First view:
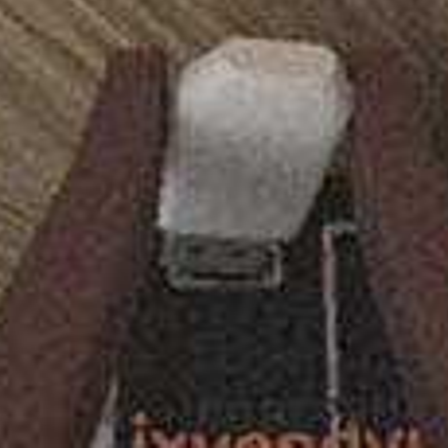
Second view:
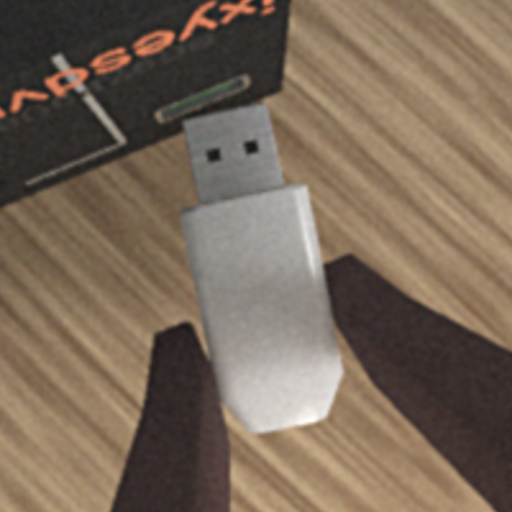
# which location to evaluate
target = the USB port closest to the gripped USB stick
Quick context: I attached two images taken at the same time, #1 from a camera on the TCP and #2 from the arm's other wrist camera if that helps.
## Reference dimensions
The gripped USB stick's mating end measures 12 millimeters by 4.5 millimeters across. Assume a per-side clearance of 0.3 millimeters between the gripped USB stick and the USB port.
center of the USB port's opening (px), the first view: (225, 264)
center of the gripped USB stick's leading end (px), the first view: (209, 257)
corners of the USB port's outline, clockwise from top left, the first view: (177, 247), (274, 248), (275, 281), (176, 280)
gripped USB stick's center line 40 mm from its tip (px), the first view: (269, 89)
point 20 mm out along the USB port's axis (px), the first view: (222, 217)
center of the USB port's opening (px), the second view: (202, 98)
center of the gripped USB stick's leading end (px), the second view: (223, 112)
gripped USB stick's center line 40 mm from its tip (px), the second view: (280, 385)
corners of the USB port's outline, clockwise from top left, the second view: (159, 111), (243, 76), (244, 87), (164, 120)
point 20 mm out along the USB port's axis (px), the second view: (258, 229)
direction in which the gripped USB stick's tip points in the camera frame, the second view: [-0.21, -0.98, 0.04]
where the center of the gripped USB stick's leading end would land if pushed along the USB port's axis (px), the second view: (215, 93)
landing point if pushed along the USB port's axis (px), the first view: (210, 264)
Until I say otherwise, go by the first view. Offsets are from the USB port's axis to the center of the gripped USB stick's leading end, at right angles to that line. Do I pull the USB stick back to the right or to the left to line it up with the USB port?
right
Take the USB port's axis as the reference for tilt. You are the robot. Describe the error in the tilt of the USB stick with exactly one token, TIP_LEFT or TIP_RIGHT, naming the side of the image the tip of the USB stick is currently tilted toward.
TIP_LEFT
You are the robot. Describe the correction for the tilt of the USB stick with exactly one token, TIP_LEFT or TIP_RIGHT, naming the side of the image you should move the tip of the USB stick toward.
TIP_RIGHT
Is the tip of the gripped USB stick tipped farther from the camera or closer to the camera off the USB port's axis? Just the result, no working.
closer
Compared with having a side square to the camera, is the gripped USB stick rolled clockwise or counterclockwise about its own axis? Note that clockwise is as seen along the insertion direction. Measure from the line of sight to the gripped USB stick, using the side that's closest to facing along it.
counterclockwise
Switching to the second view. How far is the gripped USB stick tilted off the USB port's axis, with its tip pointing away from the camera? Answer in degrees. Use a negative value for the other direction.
-11
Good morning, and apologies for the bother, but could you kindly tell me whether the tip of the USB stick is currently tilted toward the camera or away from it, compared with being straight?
Toward
